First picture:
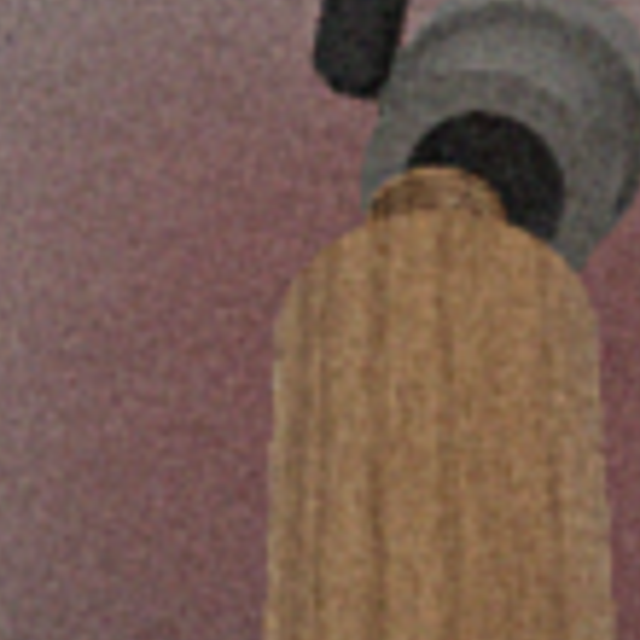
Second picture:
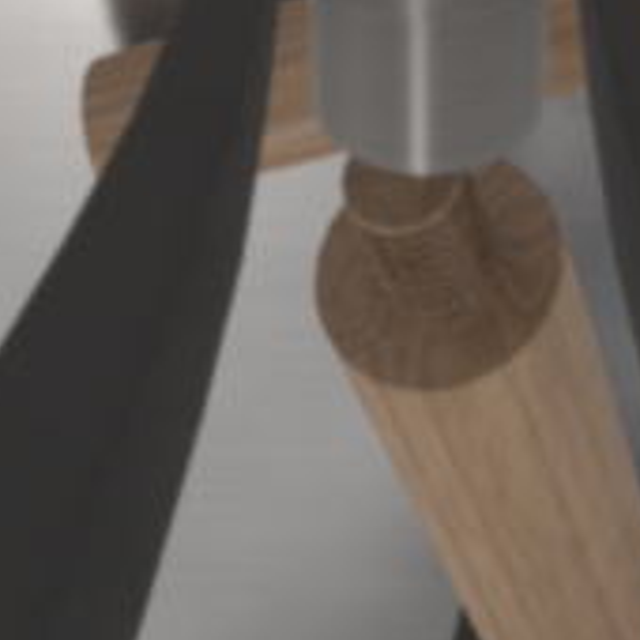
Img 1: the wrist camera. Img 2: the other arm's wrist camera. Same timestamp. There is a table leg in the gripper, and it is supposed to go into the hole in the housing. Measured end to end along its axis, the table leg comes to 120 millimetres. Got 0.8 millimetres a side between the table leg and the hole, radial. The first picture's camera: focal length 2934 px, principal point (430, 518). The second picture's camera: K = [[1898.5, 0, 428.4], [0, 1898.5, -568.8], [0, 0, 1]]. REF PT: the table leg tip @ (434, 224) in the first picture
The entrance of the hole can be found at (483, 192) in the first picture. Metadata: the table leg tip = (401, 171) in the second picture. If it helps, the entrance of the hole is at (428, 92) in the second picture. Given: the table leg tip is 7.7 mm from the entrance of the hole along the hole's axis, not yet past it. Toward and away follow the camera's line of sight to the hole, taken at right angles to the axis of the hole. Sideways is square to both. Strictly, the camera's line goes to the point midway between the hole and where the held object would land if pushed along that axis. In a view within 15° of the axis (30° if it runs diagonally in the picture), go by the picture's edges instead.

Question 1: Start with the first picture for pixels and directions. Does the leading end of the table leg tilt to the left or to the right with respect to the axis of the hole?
Left
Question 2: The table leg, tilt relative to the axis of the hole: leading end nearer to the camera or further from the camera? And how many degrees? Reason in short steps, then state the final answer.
Leading end at (434, 224)
30 mm back along its center line: (438, 518)
If it were straight, that would be at (351, 376)
The difference has a component of 98.0 px further from the camera
At about 15.57 px/mm, that's 98.0 / 15.57 = 6.3 mm
Its tail end leans asin(6.3 / 30) = 12° that way, so its leading end points nearer to the camera
=> Nearer, 12°
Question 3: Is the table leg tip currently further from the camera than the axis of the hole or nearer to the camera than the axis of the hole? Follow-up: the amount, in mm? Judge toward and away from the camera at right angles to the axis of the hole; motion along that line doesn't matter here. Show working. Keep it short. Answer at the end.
The first picture: leading end at (434, 224), hole at (483, 192)
The second picture: leading end at (401, 171), hole at (428, 92)
Let g be the gap along the axis, d the offset away from the first picture's camera, and s the offset to the right in the first picture
s ≈ -1.9 mm
In the first picture it looks 3.4 mm out along the axis: 0.32 g + 0.95 d + 0.01 s = 3.4
In the second picture it looks 5.7 mm out along the axis: 0.78 g - 0.6 d - 0.17 s = 5.7
Solving: g = 7.7 mm, d = 1.0 mm
=> Further, 1.0 mm
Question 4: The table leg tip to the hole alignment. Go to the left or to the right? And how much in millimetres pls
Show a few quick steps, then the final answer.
Leading end at (434, 224), hole at (483, 192)
Gap along the axis ≈ 7.7 mm
Pushed straight in, it lands at (452, 191)
Its miss has a component of 27.6 px to the left
Scale that way ≈ 14.38 px/mm
Offset = 27.6 / 14.38 = 1.9 mm
=> Right, 1.9 mm
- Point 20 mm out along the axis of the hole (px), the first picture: (437, 282)
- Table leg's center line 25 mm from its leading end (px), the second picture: (468, 340)
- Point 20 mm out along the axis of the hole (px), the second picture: (428, 303)
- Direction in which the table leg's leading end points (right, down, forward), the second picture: [-0.22, -0.79, -0.57]
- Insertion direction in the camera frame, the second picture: [0.00, -0.94, -0.34]
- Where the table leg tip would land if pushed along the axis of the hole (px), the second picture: (400, 88)
